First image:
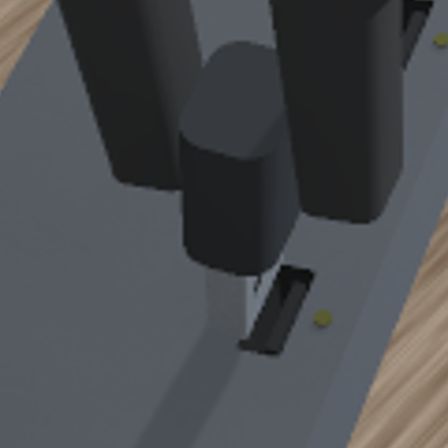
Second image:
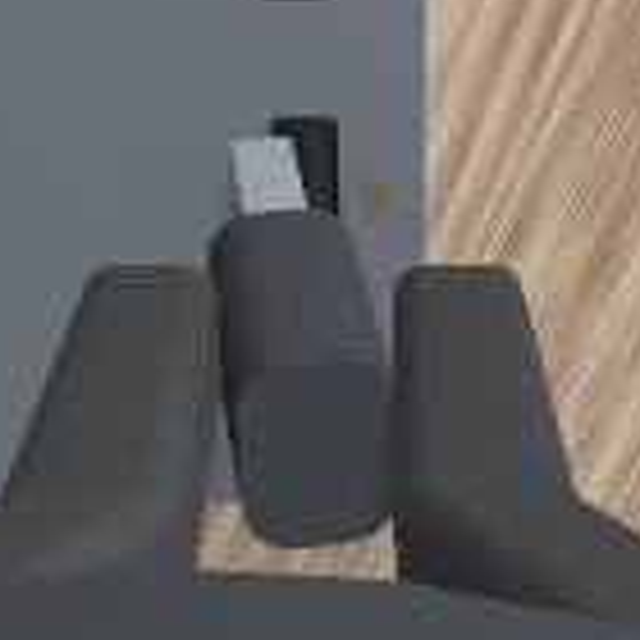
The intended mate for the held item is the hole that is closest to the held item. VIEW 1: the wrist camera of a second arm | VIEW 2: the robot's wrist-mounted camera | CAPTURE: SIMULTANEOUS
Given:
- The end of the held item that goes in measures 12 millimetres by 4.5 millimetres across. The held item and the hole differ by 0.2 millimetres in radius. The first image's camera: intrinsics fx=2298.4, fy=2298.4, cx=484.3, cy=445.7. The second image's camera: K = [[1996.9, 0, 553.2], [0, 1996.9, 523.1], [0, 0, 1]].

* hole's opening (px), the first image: (277, 309)
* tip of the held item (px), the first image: (245, 293)
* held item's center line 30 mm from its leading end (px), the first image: (244, 102)
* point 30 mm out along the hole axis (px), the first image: (244, 115)
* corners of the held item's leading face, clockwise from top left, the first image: (245, 247), (284, 258), (246, 341), (206, 330)
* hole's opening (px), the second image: (306, 190)
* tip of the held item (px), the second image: (263, 209)
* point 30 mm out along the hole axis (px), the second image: (314, 435)
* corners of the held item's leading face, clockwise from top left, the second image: (227, 139), (289, 134), (297, 275), (237, 280)
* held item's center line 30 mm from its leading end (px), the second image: (318, 452)
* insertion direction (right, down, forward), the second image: [-0.11, -0.65, 0.76]
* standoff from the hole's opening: 2.0 mm
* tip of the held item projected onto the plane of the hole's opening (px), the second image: (263, 195)
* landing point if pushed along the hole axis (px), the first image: (247, 305)

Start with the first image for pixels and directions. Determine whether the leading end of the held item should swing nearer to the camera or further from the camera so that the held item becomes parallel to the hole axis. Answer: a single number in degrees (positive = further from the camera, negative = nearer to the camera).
-2

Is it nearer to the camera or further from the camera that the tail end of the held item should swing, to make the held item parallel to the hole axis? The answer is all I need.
further

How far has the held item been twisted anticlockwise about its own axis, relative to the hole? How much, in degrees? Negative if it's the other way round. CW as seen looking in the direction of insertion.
0

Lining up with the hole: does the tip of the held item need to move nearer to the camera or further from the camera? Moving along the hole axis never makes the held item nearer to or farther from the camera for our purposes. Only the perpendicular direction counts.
nearer

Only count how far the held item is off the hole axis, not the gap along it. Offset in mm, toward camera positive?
-1.2 mm
